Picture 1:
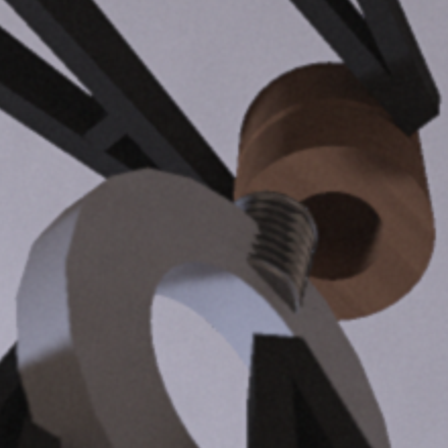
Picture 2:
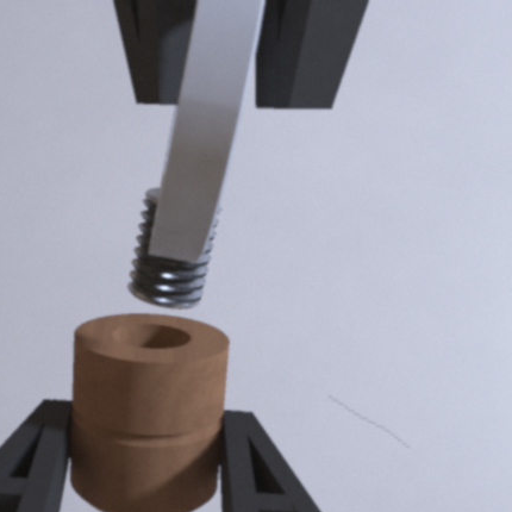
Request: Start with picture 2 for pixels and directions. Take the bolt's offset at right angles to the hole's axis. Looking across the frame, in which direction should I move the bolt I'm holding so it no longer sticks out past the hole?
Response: To the left.
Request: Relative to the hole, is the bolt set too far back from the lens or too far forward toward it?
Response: Too far forward toward the lens, 8.5 mm.
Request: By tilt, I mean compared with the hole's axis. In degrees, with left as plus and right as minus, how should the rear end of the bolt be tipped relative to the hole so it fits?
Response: +8°
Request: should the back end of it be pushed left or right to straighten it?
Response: left
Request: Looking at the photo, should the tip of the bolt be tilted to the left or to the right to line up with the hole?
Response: To the right.
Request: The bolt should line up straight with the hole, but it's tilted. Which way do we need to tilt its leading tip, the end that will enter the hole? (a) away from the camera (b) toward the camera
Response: b
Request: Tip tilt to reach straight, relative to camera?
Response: 4° toward the camera.
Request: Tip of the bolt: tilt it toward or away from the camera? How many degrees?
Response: Toward, 4°
